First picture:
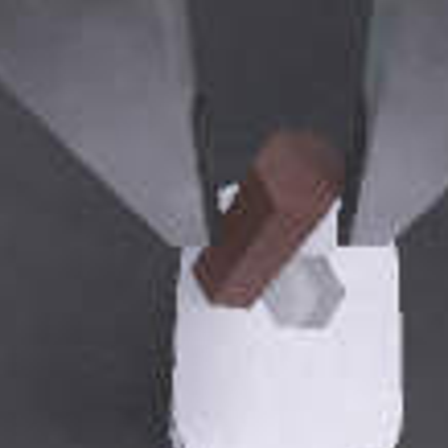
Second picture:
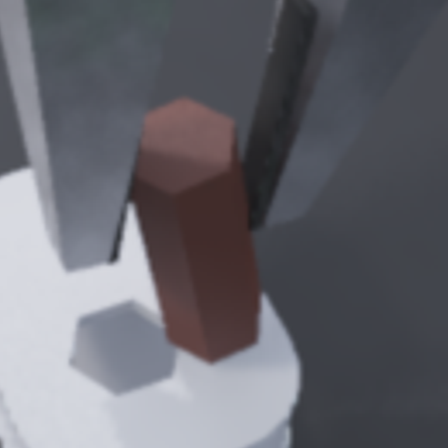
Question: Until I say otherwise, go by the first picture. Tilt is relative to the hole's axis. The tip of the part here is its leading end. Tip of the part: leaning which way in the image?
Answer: Left
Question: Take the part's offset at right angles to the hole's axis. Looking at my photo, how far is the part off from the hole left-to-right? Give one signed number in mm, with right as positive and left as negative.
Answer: -11 mm
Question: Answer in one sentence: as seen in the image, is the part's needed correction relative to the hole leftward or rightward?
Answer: Its needed correction is rightward.
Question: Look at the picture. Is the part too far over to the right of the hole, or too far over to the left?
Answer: left
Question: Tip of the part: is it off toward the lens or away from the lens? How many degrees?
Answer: Toward the lens, 3°
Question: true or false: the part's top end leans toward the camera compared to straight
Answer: false
